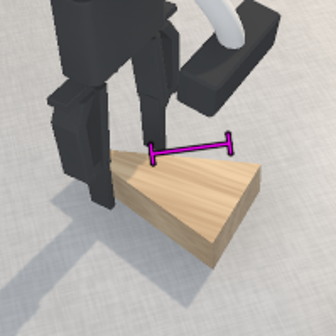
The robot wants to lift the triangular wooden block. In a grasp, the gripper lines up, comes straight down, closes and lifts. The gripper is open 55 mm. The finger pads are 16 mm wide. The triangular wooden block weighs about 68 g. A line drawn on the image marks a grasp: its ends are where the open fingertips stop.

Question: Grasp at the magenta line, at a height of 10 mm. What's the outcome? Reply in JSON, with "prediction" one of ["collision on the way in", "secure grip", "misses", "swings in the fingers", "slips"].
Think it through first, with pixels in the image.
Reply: Open fingertips: [151, 153] and [229, 143]
Way in: clear.
Between the pads: nothing. They close 8 mm to the side of it.
Answer: {"prediction": "misses"}
